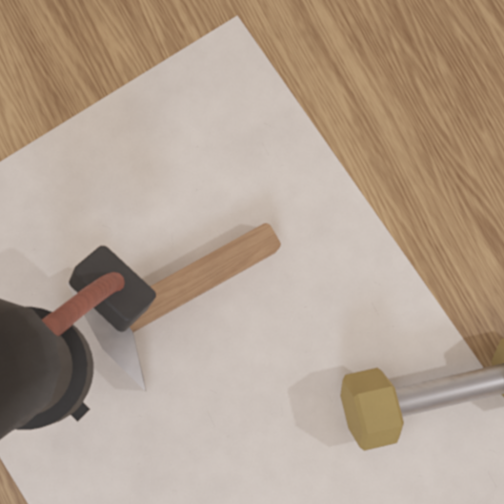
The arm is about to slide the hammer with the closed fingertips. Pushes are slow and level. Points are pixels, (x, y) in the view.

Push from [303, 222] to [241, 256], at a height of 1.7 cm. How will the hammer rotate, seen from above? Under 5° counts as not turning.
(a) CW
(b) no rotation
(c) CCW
b
